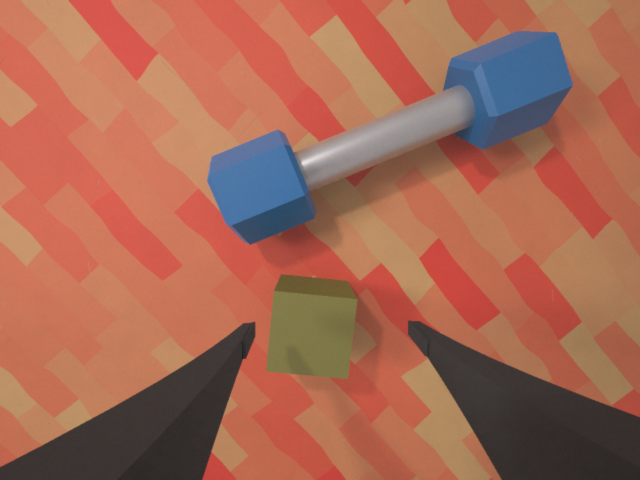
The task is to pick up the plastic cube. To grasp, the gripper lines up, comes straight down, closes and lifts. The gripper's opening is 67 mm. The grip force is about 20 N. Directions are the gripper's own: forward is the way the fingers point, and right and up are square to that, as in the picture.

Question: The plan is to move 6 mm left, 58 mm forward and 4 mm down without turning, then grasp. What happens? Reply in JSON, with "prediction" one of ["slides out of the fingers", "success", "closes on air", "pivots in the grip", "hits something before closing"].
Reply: {"prediction": "success"}

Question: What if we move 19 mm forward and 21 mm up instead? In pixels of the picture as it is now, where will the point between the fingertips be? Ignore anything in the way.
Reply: [329, 272]

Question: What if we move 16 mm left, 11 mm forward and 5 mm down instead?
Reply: [297, 330]

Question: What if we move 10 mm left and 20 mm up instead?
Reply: [310, 282]

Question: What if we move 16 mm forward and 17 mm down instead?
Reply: [329, 349]
